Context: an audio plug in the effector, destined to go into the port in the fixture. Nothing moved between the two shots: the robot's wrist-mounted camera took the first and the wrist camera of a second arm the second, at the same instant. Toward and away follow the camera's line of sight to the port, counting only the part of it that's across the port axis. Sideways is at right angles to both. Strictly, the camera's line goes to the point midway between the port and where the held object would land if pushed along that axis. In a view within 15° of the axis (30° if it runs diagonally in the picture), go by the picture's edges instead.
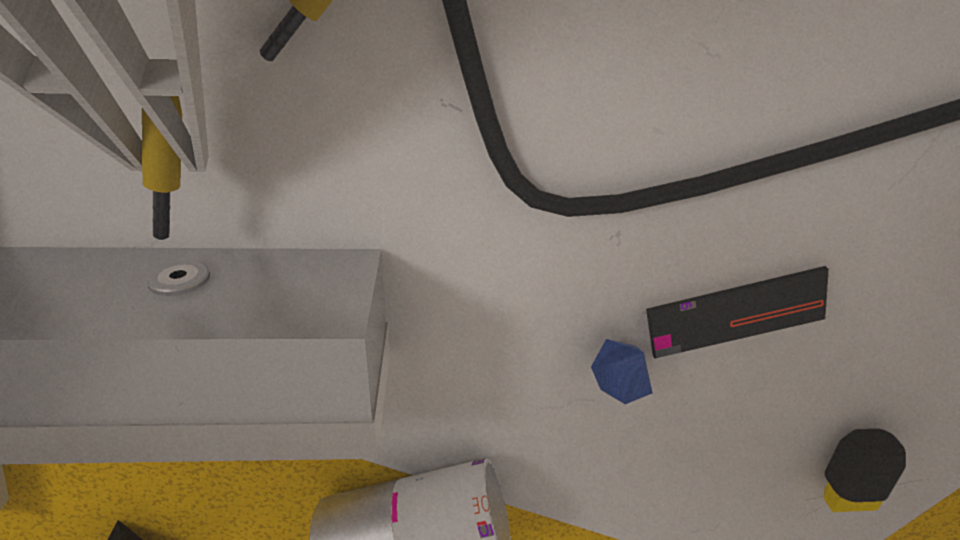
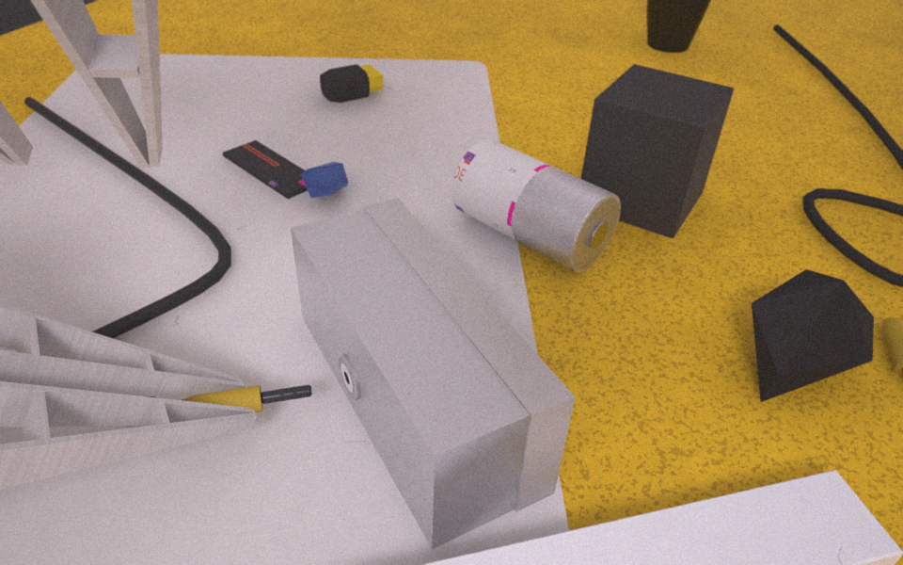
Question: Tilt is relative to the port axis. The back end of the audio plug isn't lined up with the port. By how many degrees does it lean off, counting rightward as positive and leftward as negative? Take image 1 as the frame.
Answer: +12.5°
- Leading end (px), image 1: (161, 237)
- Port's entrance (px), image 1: (178, 274)
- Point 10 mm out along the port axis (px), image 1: (168, 239)
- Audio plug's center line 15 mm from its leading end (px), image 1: (161, 180)
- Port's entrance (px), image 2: (346, 377)
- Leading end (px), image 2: (311, 390)
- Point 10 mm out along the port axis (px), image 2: (314, 389)
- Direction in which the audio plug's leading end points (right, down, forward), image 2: [0.97, -0.12, 0.22]
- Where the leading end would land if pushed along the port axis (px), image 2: (347, 377)
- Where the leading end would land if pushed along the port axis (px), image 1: (172, 276)
